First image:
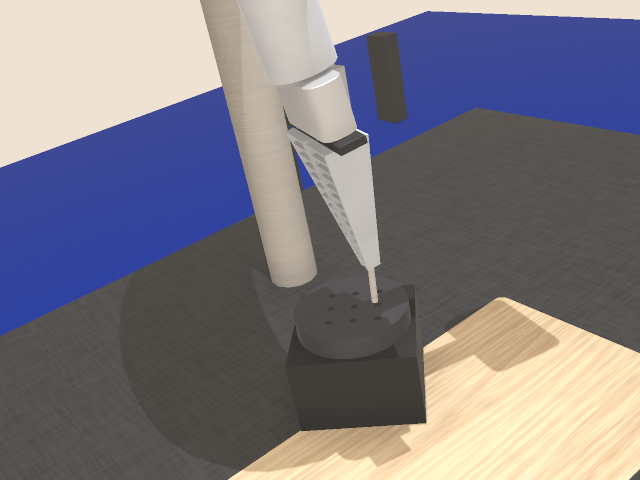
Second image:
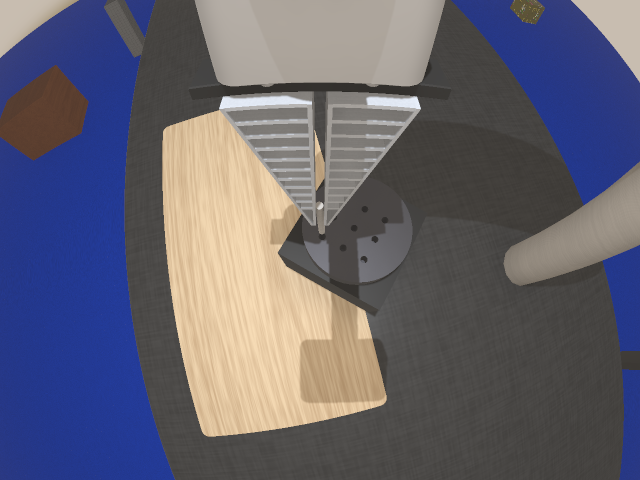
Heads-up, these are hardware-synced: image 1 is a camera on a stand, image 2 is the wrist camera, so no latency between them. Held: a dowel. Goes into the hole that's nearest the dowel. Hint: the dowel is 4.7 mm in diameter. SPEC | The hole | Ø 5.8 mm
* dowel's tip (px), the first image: (375, 301)
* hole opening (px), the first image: (377, 318)
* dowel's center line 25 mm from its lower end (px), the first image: (371, 273)
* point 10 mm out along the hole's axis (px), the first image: (375, 307)
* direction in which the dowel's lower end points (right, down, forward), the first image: [0.14, 0.87, 0.48]
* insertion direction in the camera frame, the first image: [0.18, 0.87, 0.46]
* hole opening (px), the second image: (322, 236)
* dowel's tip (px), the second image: (321, 231)
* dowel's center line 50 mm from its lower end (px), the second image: (319, 209)
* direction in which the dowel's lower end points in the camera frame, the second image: [0.03, 0.23, 0.97]
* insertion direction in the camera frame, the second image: [0.01, 0.26, 0.97]
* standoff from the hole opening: 15.7 mm
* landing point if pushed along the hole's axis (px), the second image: (321, 236)
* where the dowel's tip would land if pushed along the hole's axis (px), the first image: (377, 318)
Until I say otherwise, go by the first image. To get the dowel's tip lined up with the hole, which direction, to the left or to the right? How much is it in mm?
left, 0.3 mm
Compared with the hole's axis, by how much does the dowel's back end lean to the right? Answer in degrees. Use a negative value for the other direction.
2
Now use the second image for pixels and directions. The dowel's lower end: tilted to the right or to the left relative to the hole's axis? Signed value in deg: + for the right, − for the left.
2
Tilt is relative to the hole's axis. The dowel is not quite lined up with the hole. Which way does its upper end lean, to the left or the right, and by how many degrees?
To the left, 2°
